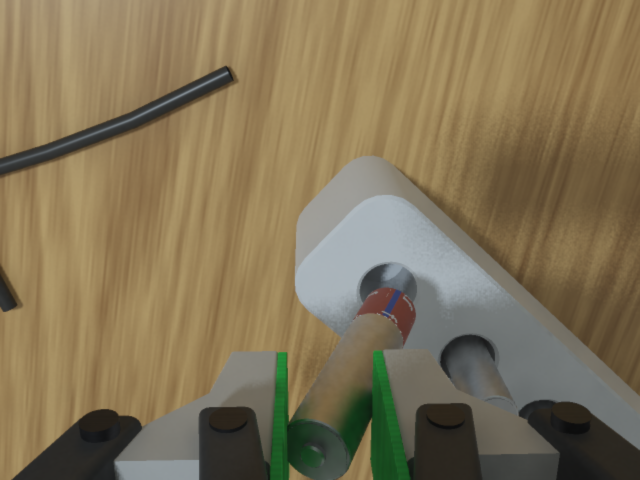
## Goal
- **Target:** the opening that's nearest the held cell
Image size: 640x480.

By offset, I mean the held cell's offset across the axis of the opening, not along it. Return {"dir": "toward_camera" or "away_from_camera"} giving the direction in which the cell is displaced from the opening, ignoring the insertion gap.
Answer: {"dir": "toward_camera"}
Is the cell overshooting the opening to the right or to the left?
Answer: left
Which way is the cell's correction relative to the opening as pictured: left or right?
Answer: Right
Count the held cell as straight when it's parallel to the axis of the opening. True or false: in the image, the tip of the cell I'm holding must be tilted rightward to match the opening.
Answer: False
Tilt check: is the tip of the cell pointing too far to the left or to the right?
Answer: right
